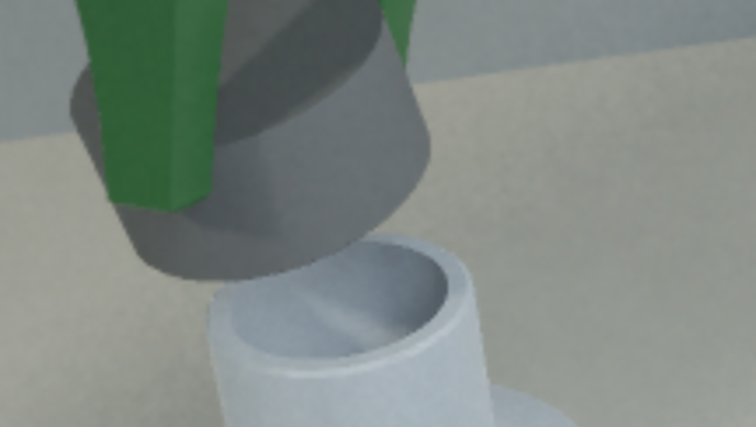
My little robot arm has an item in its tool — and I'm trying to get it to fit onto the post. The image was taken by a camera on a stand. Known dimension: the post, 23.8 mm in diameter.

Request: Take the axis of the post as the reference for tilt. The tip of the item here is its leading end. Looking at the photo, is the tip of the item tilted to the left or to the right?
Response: To the right.

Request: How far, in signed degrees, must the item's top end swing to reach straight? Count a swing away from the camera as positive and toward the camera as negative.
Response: +2.4°

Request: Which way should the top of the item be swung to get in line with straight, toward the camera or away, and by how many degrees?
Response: Away from the camera, 2.4°

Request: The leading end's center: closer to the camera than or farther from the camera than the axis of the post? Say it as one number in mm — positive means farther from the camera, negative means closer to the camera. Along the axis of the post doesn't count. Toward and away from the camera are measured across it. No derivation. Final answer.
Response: +2.0

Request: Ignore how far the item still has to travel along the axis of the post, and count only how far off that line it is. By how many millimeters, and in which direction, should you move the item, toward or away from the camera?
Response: 2.0 mm toward the camera
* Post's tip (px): (338, 298)
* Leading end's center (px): (281, 186)
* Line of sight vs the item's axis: 58.9°
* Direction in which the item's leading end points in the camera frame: [0.17, 0.77, 0.61]
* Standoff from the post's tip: 11.2 mm
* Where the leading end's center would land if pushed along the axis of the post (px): (302, 293)
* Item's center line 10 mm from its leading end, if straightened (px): (262, 87)
